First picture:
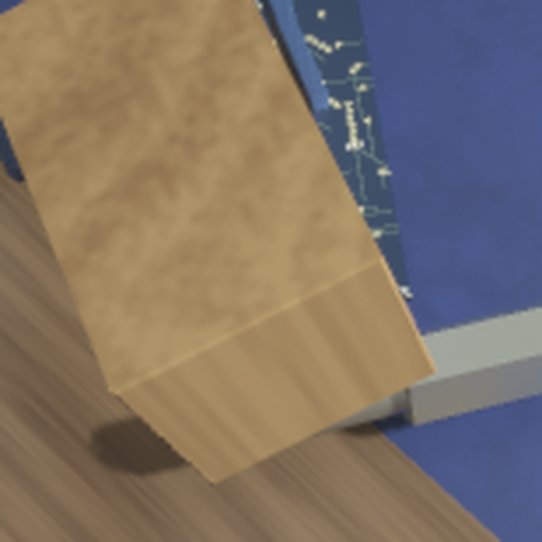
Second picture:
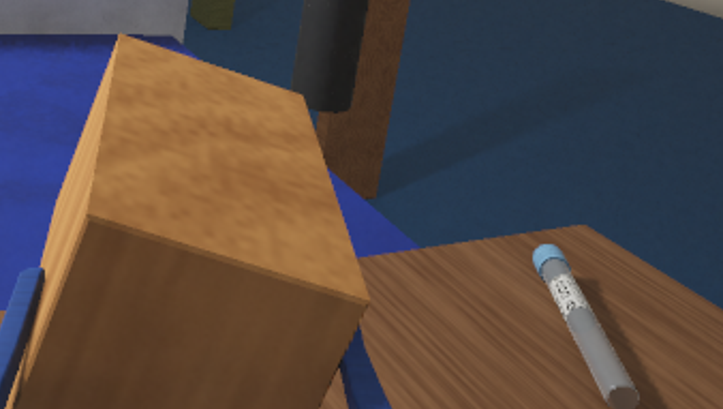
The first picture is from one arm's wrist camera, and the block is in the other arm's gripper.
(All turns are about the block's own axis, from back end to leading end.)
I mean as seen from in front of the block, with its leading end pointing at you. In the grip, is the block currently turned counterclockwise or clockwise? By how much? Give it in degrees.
counterclockwise, 21 degrees

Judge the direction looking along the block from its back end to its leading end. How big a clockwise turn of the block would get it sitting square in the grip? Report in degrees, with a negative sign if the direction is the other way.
-21

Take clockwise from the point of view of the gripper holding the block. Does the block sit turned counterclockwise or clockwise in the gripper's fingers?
clockwise

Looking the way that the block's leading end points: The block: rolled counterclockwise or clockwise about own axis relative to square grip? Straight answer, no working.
clockwise

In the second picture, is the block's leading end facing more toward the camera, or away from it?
away
